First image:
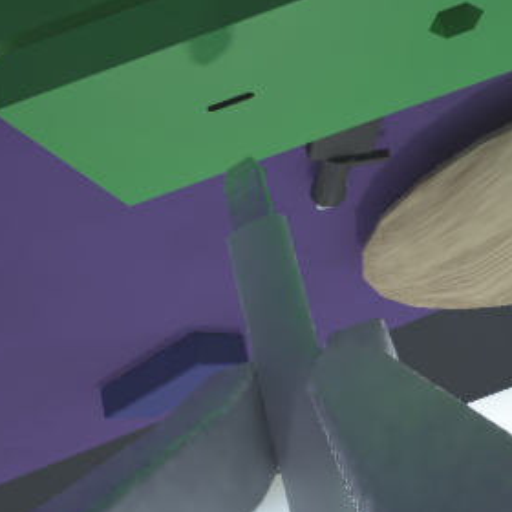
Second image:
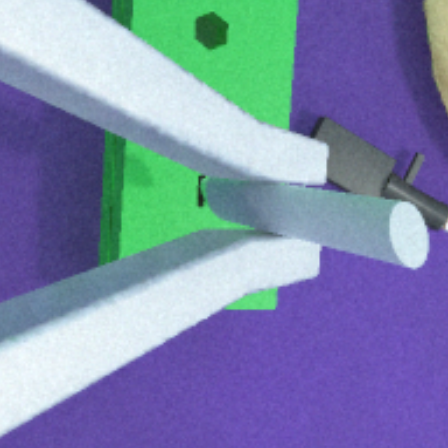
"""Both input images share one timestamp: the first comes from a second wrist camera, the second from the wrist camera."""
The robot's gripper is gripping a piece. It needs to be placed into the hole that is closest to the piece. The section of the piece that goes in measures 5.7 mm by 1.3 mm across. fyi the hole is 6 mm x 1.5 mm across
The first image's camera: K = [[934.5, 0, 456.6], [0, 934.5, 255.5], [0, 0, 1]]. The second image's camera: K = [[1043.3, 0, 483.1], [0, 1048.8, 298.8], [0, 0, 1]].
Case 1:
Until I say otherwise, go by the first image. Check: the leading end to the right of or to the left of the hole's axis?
Left
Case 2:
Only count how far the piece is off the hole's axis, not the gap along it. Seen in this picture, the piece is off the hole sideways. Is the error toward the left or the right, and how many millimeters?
Toward the left, 0.7 mm
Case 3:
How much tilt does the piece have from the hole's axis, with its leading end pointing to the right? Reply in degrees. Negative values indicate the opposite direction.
0
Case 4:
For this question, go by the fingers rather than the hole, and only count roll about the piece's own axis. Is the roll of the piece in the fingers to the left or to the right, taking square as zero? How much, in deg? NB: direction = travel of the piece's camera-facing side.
Left, 23°
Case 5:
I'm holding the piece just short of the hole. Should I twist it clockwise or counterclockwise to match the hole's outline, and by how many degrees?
Clockwise, 23 degrees.
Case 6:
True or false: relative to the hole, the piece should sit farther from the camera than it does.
True
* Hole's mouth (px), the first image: (230, 101)
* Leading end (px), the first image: (239, 164)
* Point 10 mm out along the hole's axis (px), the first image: (249, 175)
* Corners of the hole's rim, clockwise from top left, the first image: (205, 107), (251, 90), (255, 96), (210, 112)
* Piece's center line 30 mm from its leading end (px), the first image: (302, 417)
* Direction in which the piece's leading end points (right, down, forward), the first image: [-0.29, -0.90, 0.32]
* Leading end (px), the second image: (205, 194)
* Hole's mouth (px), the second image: (201, 191)
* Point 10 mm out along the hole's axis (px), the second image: (219, 194)
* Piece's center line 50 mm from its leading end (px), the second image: (324, 218)
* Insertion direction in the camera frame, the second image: [-0.54, -0.15, 0.83]
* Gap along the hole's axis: 9.6 mm
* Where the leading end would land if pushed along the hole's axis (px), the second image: (188, 190)
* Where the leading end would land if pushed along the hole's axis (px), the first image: (221, 92)
